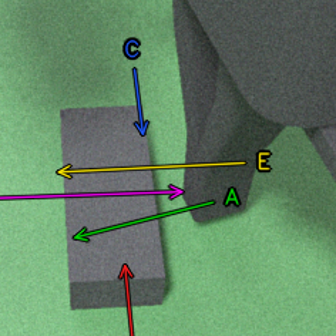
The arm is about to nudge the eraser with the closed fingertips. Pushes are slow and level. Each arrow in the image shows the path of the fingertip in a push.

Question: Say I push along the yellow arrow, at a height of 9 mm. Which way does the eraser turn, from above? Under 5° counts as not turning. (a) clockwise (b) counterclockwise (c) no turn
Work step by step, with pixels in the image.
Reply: The push goes from (244, 162) to (58, 172).
In the image, it goes mostly left.
The center of mass is at (108, 201). Projected to the push's height, it's at (108, 196).
The push's line passes above the center of mass.
Pushing left, above the center of mass, turns it counterclockwise.
Answer: b
